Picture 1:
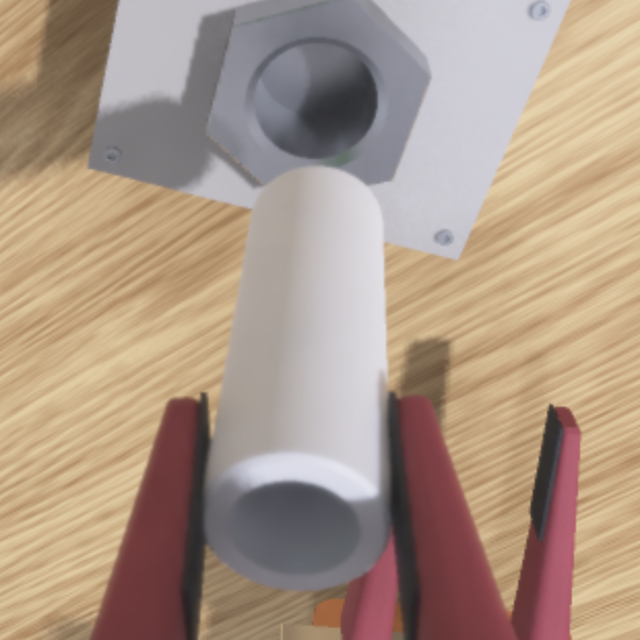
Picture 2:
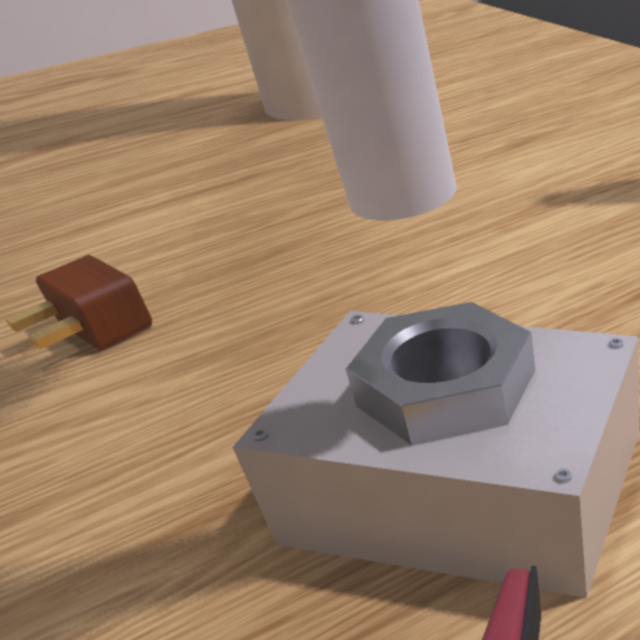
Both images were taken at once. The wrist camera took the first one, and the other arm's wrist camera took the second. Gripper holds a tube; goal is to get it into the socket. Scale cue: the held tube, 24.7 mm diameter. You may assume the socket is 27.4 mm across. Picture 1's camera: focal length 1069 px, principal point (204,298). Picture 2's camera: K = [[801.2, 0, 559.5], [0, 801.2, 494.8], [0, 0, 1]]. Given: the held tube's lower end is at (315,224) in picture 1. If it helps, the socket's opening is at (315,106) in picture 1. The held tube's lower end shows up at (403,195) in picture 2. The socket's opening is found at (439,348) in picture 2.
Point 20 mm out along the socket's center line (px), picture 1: (316,144)
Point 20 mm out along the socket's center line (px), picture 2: (426,281)
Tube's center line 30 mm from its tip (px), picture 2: (366,51)
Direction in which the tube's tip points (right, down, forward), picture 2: [0.11, 0.71, 0.70]
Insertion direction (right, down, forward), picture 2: [0.07, 0.72, 0.69]
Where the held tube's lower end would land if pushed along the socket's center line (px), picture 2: (437,359)
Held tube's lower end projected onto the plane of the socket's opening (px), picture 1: (314,127)
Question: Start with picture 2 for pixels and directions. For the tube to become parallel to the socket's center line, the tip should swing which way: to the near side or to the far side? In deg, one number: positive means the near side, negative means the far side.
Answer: 0
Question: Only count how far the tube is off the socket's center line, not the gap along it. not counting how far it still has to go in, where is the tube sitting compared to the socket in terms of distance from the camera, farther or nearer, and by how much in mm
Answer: nearer, 5.0 mm
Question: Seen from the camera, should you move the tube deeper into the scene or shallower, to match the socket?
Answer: Deeper
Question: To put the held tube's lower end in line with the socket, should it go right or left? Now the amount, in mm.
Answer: Right, 1.3 mm
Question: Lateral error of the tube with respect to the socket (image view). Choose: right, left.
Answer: Left
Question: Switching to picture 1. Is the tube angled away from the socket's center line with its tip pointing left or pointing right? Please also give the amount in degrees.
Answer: Right, 2°
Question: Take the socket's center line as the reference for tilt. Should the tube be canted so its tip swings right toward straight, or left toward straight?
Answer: Left
